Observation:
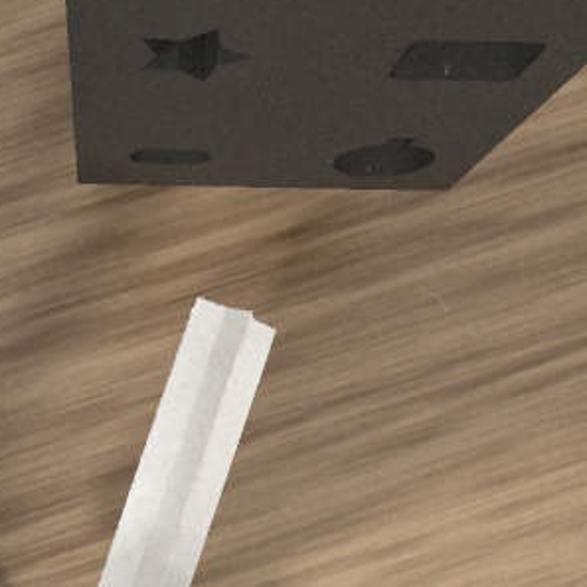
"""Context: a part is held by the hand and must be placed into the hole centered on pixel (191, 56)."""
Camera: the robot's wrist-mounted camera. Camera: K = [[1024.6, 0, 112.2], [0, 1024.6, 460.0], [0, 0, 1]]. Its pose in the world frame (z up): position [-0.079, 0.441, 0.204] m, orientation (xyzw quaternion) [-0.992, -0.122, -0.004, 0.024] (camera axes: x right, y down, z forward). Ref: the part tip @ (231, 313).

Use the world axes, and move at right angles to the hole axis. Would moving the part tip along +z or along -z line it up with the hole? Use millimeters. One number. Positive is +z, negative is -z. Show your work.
Move right ≈ -6.0 mm, along [0.97, 0.22, 0.11]
Move farther from the camera ≈ -38.9 mm, along [0.11, 0.02, -0.99]
z: -6.0 × 0.11 + -38.9 × -0.99 = 37.9 mm
Answer: 37.9
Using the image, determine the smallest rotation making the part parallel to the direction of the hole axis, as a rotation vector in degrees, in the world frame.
[0, 0, 18]
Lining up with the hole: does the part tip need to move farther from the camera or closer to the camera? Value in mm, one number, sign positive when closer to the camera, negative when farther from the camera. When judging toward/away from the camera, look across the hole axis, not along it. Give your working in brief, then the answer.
Leading end at (231, 313), hole at (191, 56)
Gap along the axis ≈ 24.5 mm
Pushed straight in, it lands at (233, 162)
Its miss has a component of 105.1 px farther from the camera
Scale that way ≈ 2.7 px/mm
Offset = 105.1 / 2.7 = 38.9 mm
Answer: 38.9
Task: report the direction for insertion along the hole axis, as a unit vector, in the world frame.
[-0.23, 0.97, 0.00]
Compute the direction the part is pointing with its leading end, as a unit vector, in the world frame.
[0.09, 1.00, 0.01]
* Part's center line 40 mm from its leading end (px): (150, 552)
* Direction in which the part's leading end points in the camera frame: [0.32, -0.95, 0.04]
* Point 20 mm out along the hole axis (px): (189, 216)
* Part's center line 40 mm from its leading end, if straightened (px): (229, 566)
